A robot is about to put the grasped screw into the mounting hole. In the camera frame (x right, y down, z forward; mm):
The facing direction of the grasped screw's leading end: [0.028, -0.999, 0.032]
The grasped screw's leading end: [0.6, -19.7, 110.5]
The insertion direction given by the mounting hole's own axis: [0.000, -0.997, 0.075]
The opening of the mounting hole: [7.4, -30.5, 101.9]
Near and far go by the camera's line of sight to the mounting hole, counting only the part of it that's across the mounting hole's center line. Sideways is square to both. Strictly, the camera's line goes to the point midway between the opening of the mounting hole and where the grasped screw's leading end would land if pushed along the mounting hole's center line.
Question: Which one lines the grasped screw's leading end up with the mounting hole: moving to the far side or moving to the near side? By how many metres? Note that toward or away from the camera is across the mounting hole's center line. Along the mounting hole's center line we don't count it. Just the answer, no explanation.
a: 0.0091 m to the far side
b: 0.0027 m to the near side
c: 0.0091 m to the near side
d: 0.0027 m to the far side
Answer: c

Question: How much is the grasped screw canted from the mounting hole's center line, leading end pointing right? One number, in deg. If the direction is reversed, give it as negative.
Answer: 2

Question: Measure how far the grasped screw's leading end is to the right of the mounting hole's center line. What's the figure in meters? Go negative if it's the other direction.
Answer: -0.0071

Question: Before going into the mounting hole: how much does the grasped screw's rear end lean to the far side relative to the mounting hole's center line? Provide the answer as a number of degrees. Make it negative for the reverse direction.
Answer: 2
